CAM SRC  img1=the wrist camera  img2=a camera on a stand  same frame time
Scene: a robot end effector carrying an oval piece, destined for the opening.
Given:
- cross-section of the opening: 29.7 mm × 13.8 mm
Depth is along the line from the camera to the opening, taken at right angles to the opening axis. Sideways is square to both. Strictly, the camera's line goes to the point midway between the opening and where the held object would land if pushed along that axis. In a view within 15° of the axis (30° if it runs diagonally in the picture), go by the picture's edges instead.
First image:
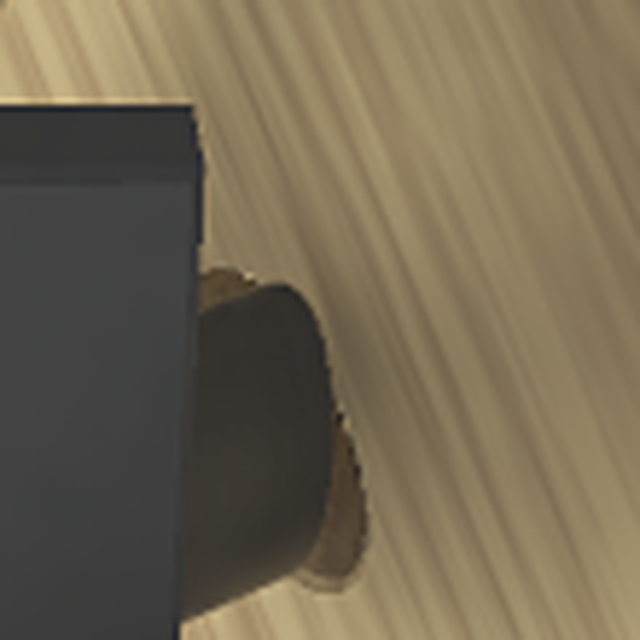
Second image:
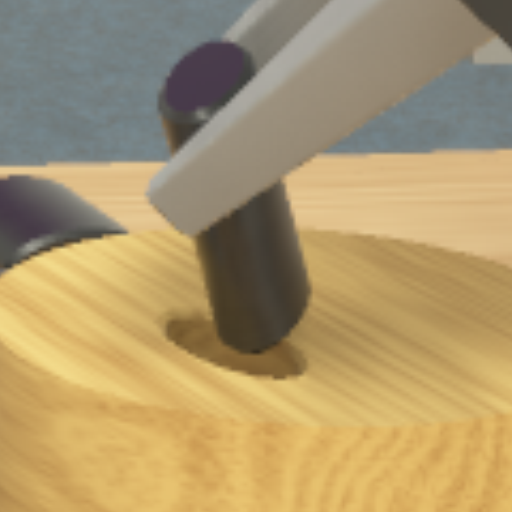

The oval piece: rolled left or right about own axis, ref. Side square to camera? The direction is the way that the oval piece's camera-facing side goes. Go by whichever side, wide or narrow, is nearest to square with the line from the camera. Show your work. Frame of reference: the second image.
Across its leading end, its midline runs from (227, 319) to (303, 307)
Square to the camera, that would run from (227, 322) to (303, 304)
So it's rolled about 12° left
Final answer: Left

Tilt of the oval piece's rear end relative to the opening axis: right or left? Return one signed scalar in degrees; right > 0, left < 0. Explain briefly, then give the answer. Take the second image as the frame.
Leading end at (265, 313)
30 mm back along its center line: (215, 121)
If it were straight, that would be at (275, 109)
The difference has a component of 58.8 px left
At about 7.29 px/mm, that's 58.8 / 7.29 = 8.1 mm
Its rear end leans asin(8.1 / 30) = 16° that way, so its leading end points right
Final answer: -16

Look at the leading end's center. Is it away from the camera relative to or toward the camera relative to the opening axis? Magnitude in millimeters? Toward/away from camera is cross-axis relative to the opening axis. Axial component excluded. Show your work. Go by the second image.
The second image: leading end at (265, 313), opening at (231, 342)
The first image: leading end at (290, 430), opening at (269, 429)
Let g be the gap along the axis, d the offset away from the second image's camera, and s the offset to the right in the second image
s ≈ 4.5 mm
In the second image it looks 4.4 mm out along the axis: 0.95 g + 0.32 d = 4.4
In the first image it looks 1.0 mm across the axis (down is positive): -0.75 d + 0.66 s = 1.0
Solving: g = 3.7 mm, d = 2.6 mm
Final answer: 2.6 mm away

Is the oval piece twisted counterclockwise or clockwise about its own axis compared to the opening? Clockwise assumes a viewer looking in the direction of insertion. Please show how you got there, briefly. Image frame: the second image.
Across its leading end, its midline runs from (227, 319) to (303, 307)
Matched to the opening, that would run from (232, 328) to (297, 299)
So it's rolled about 37° clockwise
Final answer: Clockwise
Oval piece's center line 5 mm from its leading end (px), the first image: (242, 450)
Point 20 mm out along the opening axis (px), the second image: (237, 207)
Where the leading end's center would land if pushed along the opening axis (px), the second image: (264, 338)
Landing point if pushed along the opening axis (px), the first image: (315, 415)

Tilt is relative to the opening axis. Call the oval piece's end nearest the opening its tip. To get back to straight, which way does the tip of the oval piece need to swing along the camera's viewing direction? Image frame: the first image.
Away from the camera

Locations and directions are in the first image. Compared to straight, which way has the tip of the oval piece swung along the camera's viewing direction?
Toward the camera
